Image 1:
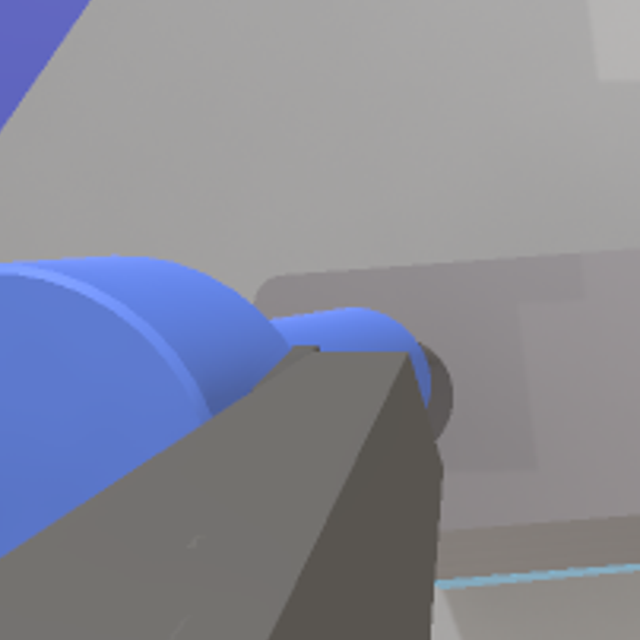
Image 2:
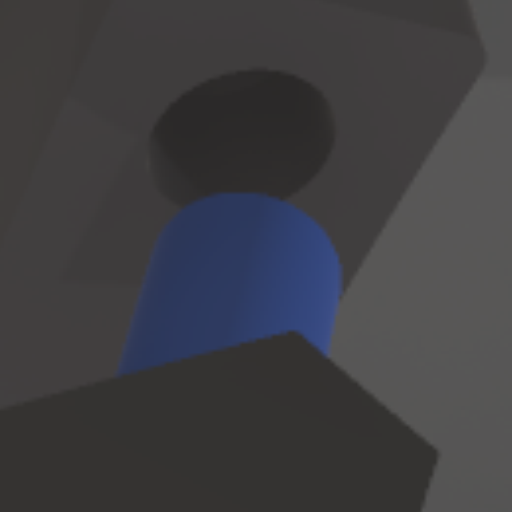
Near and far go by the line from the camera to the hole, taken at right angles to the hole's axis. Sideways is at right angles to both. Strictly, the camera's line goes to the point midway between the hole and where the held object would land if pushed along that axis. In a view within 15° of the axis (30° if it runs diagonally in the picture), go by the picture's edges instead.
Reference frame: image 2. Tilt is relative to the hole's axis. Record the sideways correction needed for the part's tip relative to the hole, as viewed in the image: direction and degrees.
Left, 15.7°

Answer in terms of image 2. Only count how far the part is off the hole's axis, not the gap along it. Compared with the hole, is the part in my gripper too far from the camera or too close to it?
It's too far from the camera.

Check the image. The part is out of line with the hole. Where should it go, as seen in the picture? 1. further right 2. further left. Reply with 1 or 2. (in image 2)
1

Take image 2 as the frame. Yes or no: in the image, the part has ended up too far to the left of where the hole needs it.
Yes

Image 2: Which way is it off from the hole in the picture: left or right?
Left

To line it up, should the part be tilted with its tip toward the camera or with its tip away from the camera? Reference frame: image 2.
Tilt it 13.5° with its tip toward the camera.
